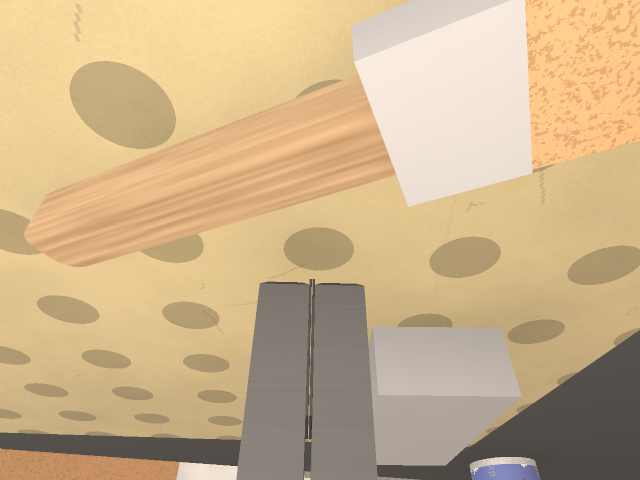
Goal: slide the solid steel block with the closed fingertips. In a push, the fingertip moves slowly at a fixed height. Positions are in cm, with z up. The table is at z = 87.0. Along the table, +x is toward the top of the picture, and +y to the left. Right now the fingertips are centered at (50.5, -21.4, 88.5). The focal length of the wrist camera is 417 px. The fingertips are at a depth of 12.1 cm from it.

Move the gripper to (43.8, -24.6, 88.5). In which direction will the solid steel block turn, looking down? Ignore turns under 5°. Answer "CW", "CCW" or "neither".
neither
